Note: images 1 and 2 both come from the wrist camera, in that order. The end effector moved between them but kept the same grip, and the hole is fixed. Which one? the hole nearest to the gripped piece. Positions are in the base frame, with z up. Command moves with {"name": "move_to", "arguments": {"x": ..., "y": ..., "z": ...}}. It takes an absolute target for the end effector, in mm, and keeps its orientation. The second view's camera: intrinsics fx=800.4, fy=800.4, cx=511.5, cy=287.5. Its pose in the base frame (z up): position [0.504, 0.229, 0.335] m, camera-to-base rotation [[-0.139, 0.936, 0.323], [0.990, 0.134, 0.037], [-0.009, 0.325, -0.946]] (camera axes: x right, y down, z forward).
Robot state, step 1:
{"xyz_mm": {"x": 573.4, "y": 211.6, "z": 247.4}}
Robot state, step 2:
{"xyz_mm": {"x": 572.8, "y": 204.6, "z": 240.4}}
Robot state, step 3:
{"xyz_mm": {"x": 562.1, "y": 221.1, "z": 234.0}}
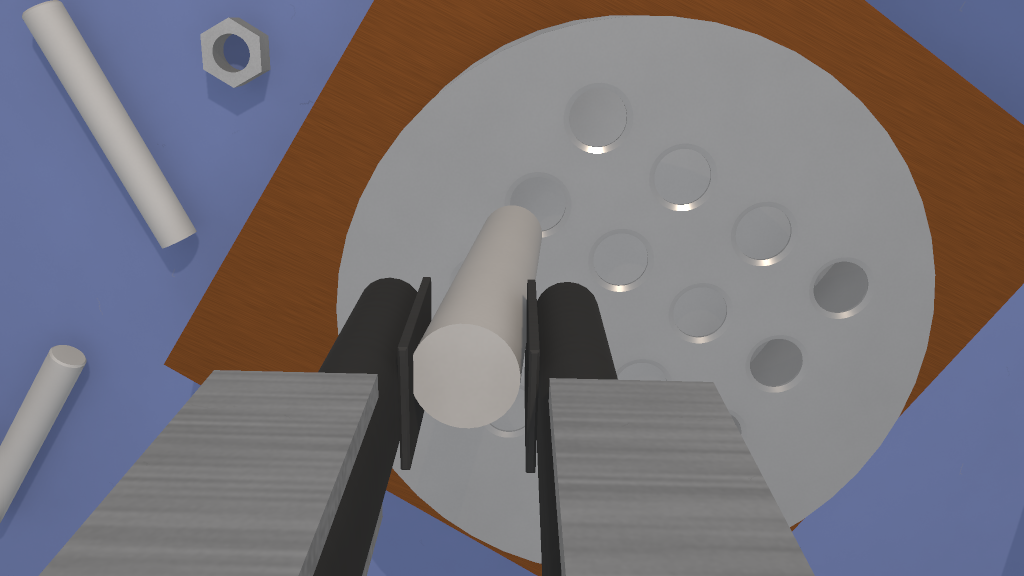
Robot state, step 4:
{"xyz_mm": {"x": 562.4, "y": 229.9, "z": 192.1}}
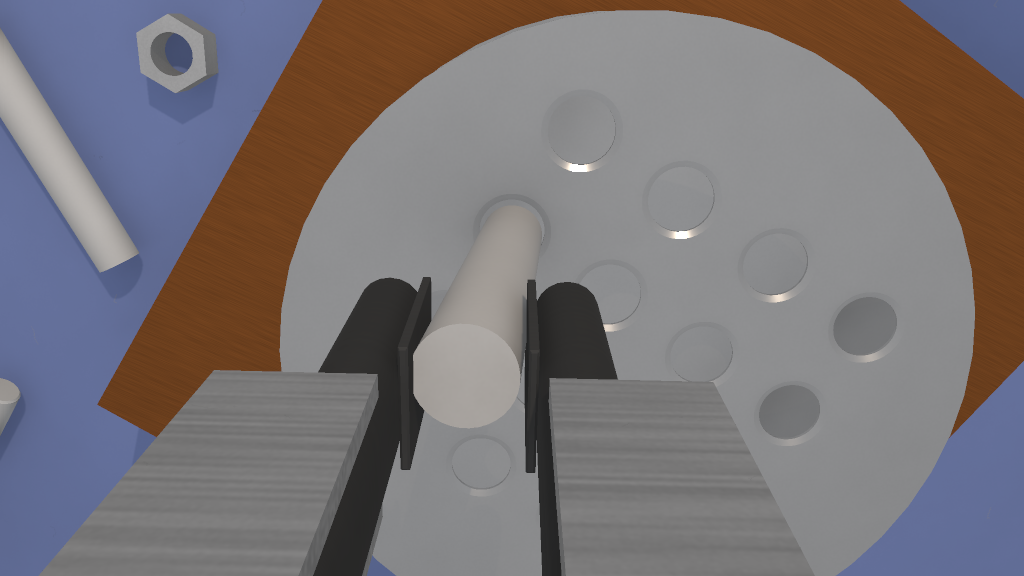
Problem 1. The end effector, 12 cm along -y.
{"name": "move_to", "arguments": {"x": 562.4, "y": 109.9, "z": 192.1}}
